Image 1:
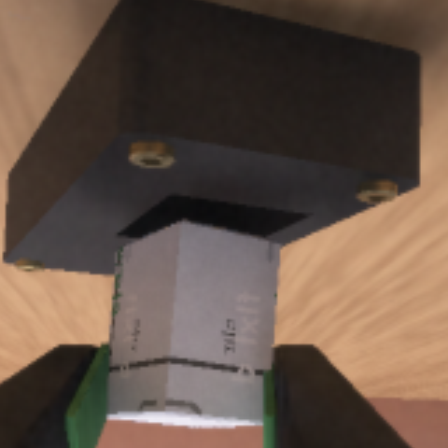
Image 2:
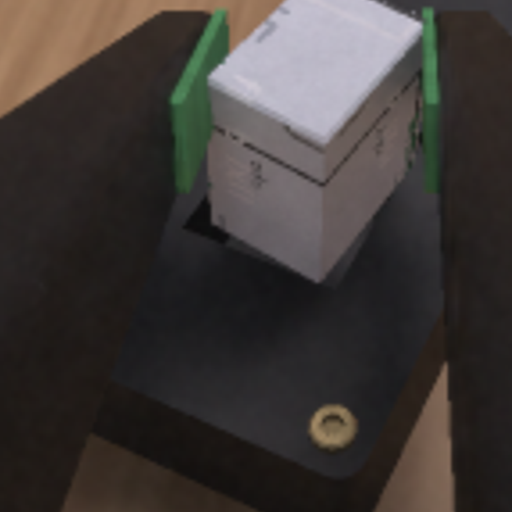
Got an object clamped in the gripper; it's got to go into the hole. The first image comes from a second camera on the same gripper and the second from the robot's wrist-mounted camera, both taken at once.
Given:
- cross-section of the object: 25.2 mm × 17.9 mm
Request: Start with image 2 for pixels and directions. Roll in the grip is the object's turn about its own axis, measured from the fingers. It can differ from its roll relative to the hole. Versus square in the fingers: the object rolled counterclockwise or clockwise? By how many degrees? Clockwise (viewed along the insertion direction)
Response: 31 deg clockwise
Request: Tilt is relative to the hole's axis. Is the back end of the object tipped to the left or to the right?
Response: right
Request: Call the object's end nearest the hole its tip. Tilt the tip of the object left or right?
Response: Right
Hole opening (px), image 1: [207, 225]
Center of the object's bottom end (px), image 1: [196, 243]
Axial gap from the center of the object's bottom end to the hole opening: 4.9 mm
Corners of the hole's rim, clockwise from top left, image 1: [114, 235], [170, 193], [313, 214], [237, 251]
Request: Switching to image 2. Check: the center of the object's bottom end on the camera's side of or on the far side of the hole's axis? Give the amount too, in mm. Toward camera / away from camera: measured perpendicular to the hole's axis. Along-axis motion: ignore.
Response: 7.0 mm to the camera's side
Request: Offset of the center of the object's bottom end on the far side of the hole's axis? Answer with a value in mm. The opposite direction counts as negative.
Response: -7.0
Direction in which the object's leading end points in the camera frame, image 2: [-0.08, 0.71, 0.70]
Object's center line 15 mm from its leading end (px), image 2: [318, 125]
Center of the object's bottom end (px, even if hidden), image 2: [316, 194]
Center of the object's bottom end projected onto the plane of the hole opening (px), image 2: [316, 215]
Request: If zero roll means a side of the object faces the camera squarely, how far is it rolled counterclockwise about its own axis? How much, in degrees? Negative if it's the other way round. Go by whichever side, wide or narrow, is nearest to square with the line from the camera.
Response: -32
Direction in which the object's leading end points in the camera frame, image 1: [0.08, -0.99, 0.12]
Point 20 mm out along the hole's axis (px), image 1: [203, 338]
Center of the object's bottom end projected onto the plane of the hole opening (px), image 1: [197, 215]
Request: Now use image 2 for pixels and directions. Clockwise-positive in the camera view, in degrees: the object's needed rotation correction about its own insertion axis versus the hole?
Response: -7°
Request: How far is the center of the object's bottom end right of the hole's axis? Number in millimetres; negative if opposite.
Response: 0.9
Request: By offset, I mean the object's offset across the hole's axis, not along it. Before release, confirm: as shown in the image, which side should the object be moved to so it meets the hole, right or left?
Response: Left
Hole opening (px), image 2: [309, 178]
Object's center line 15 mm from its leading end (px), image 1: [188, 331]
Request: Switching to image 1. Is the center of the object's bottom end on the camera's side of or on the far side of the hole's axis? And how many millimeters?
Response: 6.8 mm to the camera's side
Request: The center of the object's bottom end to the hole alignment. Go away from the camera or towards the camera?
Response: Away
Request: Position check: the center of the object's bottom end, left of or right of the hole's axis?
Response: Left
